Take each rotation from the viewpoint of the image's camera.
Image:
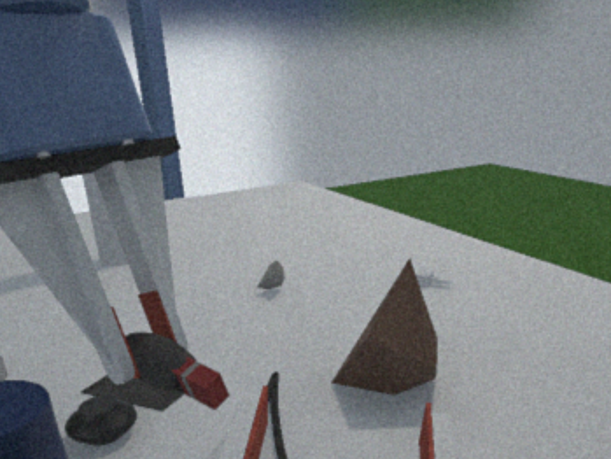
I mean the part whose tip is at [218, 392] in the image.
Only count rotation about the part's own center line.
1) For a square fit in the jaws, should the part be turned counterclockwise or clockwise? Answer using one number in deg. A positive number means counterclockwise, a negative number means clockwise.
-19

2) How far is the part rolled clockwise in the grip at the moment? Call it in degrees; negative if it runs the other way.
-19

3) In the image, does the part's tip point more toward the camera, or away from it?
Toward
